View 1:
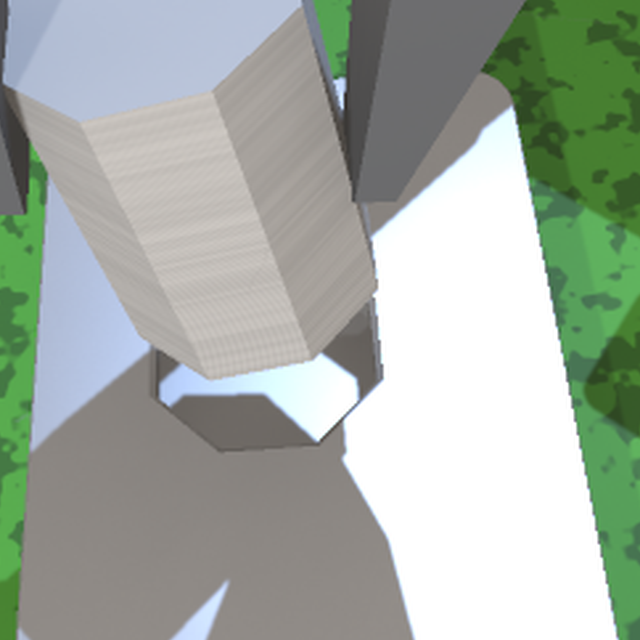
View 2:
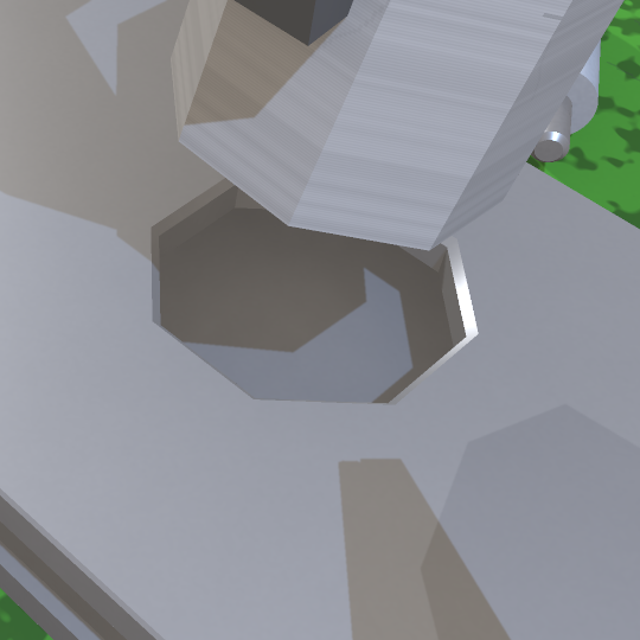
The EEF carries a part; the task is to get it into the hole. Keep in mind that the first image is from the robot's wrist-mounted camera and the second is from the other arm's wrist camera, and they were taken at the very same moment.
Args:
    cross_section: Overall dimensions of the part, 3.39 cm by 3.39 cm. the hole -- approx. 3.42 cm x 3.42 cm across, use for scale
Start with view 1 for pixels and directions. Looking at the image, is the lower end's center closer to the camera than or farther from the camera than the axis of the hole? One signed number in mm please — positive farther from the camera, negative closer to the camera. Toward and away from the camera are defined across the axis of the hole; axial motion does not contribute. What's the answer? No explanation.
-1.3

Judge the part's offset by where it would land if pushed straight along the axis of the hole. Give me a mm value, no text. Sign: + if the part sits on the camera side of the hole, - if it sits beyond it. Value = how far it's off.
1.3

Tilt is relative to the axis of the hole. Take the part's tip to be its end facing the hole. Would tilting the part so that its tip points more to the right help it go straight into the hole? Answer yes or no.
no

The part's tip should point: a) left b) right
a

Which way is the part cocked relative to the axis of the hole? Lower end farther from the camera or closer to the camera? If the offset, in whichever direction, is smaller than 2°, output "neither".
Closer

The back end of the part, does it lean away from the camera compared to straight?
Yes

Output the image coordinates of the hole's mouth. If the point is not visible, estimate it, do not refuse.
(264, 346)

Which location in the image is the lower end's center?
(255, 274)

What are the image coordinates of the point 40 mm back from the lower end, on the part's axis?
(165, 48)

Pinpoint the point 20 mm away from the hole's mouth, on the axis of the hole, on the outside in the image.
(254, 270)

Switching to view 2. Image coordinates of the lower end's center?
(334, 128)

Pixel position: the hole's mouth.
(309, 278)

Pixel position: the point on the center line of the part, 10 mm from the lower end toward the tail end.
(372, 44)

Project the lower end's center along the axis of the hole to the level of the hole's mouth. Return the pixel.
(300, 272)

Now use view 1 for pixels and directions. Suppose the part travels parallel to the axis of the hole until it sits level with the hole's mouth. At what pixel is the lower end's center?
(265, 353)
